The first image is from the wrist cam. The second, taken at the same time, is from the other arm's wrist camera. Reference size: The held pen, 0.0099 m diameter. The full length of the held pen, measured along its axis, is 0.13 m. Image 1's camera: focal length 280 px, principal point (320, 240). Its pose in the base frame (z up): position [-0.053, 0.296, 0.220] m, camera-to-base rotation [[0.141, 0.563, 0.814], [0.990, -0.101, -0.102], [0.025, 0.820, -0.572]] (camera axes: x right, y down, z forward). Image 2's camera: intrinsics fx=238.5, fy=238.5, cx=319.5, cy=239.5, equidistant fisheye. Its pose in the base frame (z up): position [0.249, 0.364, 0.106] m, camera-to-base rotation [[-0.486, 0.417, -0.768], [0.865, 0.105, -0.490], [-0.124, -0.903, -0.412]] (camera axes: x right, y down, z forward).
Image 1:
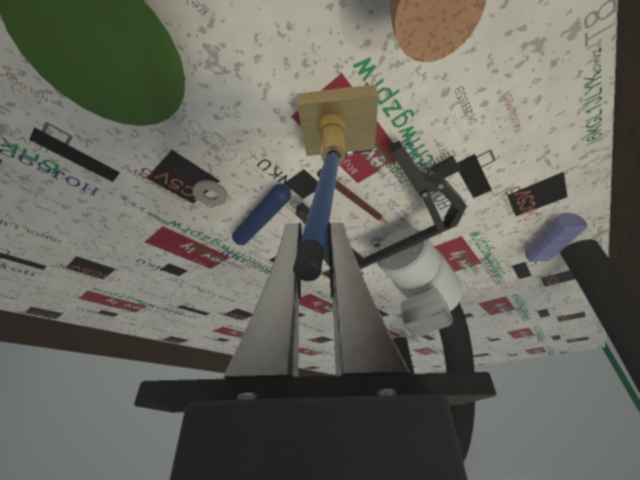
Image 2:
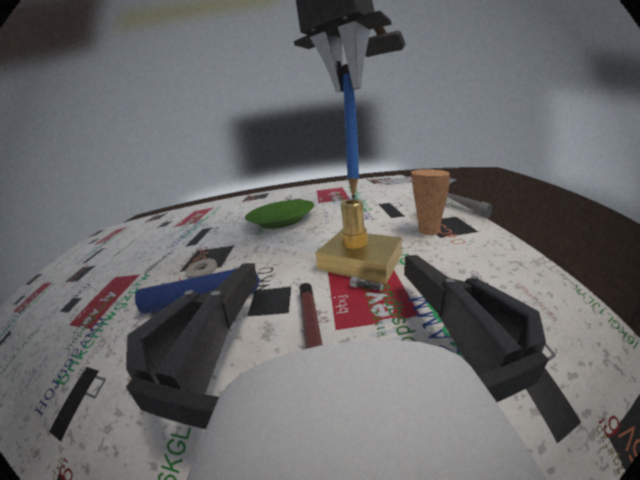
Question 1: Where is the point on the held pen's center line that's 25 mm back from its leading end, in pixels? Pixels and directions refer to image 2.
(352, 170)

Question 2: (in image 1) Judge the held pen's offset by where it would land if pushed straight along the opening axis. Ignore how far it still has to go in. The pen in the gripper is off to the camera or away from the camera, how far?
To the camera, 3.3 mm.

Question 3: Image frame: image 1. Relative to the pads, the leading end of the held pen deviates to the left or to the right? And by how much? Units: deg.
8° right

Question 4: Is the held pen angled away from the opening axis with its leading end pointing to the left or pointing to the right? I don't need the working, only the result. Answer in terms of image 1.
right

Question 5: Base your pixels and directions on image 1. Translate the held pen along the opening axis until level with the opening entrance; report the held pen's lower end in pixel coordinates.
(333, 152)

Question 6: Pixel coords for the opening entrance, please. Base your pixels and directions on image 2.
(351, 202)

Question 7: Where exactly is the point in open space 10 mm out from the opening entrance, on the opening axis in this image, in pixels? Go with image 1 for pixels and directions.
(334, 165)

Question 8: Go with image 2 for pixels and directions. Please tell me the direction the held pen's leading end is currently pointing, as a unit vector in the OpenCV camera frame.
[0.01, 1.00, 0.07]

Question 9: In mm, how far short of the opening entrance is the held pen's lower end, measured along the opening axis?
0.3 mm

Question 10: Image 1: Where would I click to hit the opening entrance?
(333, 156)

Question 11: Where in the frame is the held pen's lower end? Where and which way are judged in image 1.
(333, 152)

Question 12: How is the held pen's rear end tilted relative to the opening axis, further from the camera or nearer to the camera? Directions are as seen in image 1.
nearer

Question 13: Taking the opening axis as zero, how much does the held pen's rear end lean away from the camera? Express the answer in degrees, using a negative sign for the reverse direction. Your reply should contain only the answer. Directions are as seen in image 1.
-21

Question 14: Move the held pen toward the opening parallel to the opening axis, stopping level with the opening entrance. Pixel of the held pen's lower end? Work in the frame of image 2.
(353, 200)

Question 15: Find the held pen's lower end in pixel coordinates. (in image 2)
(353, 200)

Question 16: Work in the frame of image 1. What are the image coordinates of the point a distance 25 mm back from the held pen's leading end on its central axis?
(330, 164)

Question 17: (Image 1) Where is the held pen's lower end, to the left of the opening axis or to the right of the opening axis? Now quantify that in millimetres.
0.4 mm right

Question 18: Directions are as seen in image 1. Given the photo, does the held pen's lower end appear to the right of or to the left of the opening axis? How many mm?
0.4 mm right

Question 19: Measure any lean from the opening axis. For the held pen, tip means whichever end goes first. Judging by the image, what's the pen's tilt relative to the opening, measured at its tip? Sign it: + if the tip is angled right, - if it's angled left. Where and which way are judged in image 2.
-4°

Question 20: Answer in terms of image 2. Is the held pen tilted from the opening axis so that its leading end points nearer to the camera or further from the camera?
nearer
